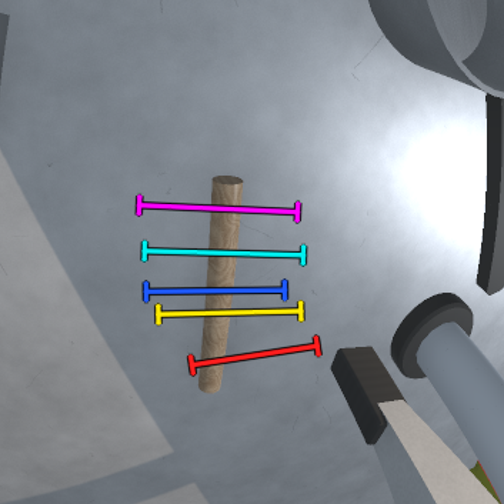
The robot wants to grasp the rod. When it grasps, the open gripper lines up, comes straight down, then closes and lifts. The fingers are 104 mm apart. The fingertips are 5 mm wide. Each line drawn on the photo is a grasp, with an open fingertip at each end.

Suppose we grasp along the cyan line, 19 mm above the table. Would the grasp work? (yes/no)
no
